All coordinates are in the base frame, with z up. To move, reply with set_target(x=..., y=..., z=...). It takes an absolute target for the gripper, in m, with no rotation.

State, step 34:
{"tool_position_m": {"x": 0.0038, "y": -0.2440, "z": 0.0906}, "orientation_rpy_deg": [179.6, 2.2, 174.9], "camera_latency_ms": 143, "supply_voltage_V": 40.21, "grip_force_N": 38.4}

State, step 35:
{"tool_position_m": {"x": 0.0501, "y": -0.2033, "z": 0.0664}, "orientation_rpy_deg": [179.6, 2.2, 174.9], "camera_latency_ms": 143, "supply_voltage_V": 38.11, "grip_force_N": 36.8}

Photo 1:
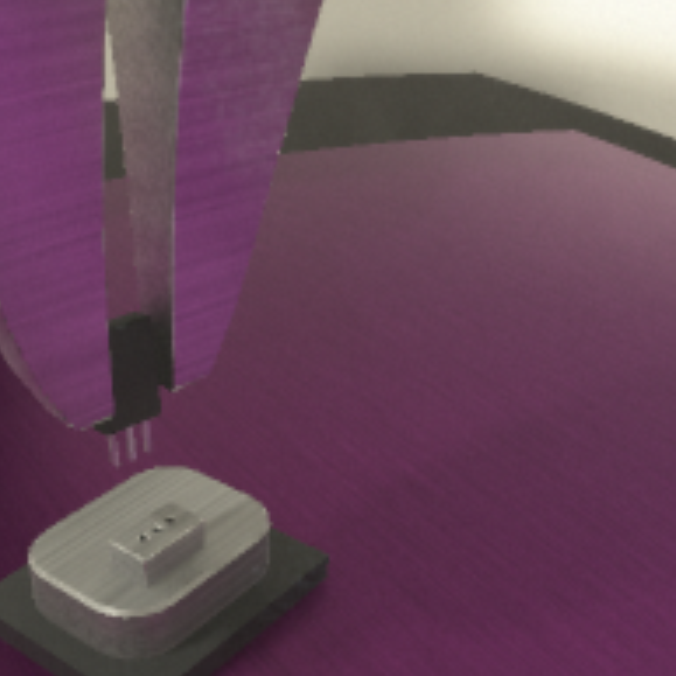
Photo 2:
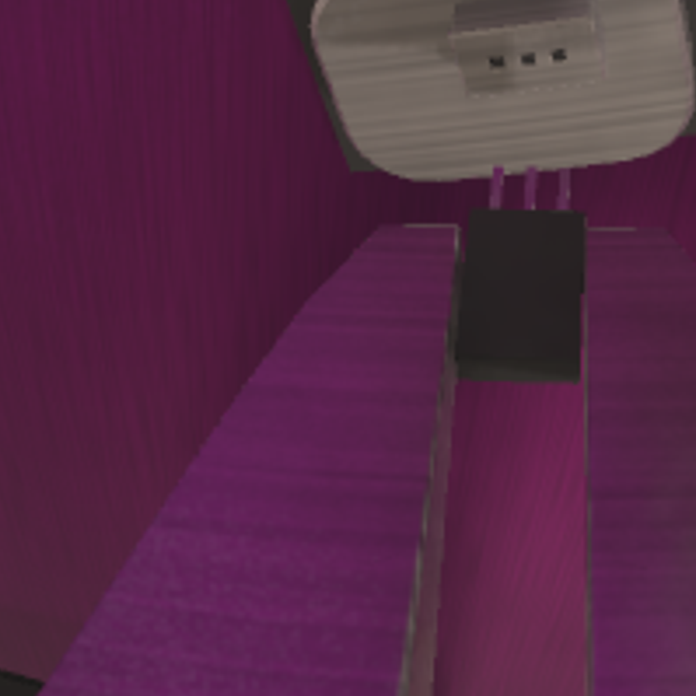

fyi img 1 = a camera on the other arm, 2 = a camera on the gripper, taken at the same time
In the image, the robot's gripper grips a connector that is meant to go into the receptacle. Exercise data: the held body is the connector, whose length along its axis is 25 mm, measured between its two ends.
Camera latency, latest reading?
143 ms
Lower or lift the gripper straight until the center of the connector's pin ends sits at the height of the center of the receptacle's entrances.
set_target(x=0.0501, y=-0.2033, z=0.0534)
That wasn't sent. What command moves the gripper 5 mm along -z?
set_target(x=0.0501, y=-0.2033, z=0.0614)
